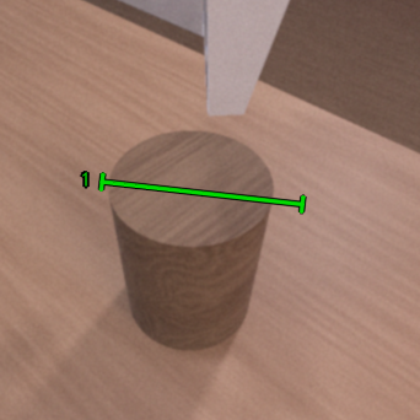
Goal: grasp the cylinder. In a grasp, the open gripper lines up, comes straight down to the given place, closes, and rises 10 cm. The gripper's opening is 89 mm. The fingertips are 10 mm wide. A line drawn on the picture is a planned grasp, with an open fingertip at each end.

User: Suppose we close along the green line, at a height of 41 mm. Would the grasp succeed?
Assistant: No.
